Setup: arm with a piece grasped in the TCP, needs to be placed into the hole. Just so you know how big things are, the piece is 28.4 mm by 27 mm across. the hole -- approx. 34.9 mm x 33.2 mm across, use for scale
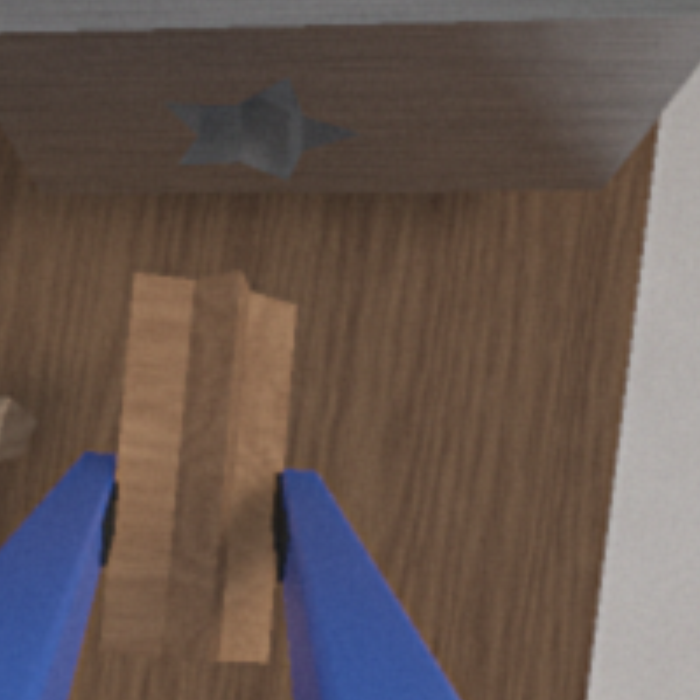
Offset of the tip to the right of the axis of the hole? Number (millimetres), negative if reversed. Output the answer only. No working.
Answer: -7.1
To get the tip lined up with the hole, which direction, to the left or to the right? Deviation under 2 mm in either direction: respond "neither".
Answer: right
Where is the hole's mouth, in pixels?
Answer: [255, 135]
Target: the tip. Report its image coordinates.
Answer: [208, 297]
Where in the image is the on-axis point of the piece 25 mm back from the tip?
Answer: [196, 443]
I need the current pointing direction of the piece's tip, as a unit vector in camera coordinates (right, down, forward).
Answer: [0.09, -0.99, 0.06]
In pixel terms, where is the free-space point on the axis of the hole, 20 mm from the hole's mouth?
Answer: [252, 247]
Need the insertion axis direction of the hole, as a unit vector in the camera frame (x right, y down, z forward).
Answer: [0.03, -1.00, 0.06]
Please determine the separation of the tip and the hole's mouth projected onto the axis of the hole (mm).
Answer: 30.1
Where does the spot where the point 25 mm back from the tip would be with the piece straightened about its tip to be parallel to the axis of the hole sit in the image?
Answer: [203, 444]
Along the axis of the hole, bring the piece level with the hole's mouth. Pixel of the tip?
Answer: [214, 125]
